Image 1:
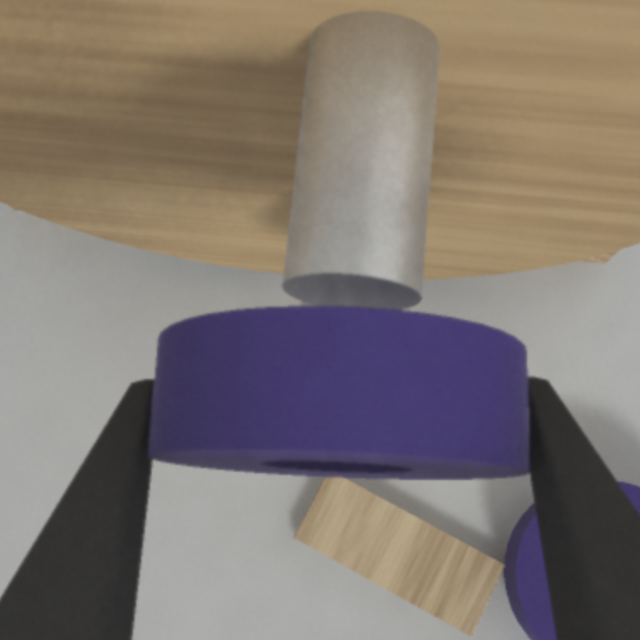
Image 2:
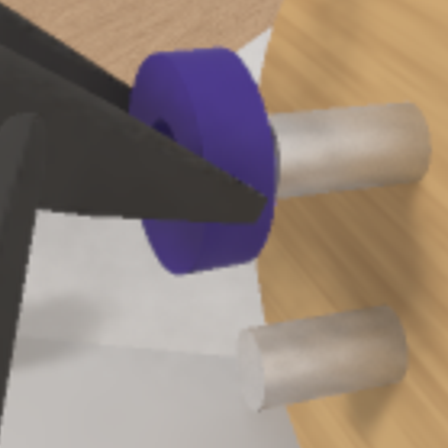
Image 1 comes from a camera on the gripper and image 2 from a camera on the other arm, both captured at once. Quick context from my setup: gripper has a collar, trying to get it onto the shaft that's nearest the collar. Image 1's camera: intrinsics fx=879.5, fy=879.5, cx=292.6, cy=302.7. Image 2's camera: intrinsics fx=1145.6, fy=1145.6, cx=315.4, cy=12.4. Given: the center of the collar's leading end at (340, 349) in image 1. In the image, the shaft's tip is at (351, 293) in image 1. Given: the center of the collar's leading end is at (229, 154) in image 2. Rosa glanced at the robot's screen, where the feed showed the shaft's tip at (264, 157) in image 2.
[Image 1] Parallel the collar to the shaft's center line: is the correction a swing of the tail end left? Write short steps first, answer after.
Leading end at (340, 349)
10 mm back along its center line: (338, 416)
If it were straight, that would be at (333, 416)
The difference has a component of 4.2 px right
At about 6.81 px/mm, that's 4.2 / 6.81 = 0.6 mm
Its tail end leans asin(0.6 / 10) = 3° that way, so its leading end points left
Final answer: Yes
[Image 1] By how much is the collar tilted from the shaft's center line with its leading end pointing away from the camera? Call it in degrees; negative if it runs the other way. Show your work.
If it were straight, the collar would be seen about 78° from end-on
It's seen about 79° from end-on
Its tail end leans 79 - 78 = 1° farther from the camera, so its leading end points closer to the camera
Final answer: -1
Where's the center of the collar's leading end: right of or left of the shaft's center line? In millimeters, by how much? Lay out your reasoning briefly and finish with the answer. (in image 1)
Leading end at (340, 349), shaft at (351, 293)
Gap along the axis ≈ 9.2 mm
Pushed straight on, it lands at (345, 291)
Its miss has a component of 5.8 px left
Scale that way ≈ 6.54 px/mm
Offset = 5.8 / 6.54 = 0.9 mm
Final answer: Left, 0.9 mm
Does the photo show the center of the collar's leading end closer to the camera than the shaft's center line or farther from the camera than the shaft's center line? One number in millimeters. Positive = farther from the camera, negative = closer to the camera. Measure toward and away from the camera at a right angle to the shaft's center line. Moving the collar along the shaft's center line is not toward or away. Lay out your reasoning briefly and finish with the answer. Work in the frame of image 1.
Image 1: leading end at (340, 349), shaft at (351, 293)
Image 2: leading end at (229, 154), shaft at (264, 157)
Let g be the gap along the axis, d the offset away from image 1's camera, and s the offset to the right in image 1
s ≈ -0.9 mm
In image 1 it looks 8.5 mm out along the axis: 0.96 g + 0.26 d = 8.5
In image 2 it looks -1.5 mm across the axis (down is positive): 0.91 d + 0.42 s = -1.5
Solving: g = 9.2 mm, d = -1.2 mm
Final answer: -1.2
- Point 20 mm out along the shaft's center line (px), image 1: (339, 423)
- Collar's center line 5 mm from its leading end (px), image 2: (211, 157)
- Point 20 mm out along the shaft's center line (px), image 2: (189, 164)
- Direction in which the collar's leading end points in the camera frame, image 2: [0.89, -0.06, 0.46]
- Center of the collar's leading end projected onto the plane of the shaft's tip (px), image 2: (263, 151)
